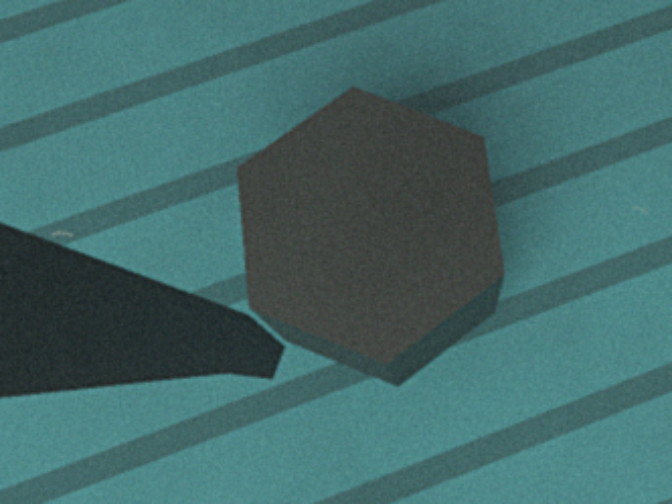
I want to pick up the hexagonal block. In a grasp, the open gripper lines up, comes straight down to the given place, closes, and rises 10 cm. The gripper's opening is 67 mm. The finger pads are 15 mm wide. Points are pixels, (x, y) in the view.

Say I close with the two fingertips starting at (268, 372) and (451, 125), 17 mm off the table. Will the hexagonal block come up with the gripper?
Yes
